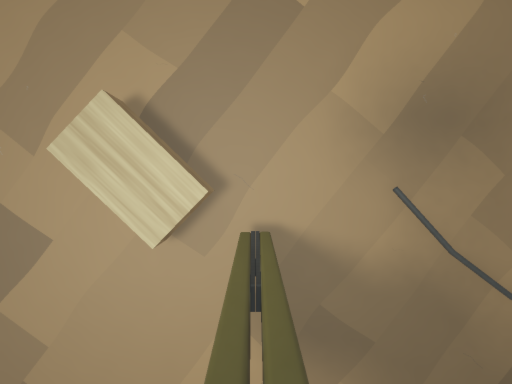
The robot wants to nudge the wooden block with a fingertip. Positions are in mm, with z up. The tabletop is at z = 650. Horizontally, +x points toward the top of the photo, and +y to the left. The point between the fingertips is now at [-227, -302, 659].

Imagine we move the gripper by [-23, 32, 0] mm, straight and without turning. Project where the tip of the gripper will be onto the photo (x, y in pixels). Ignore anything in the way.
[200, 282]

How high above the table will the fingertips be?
9 mm

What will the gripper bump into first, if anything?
Nothing
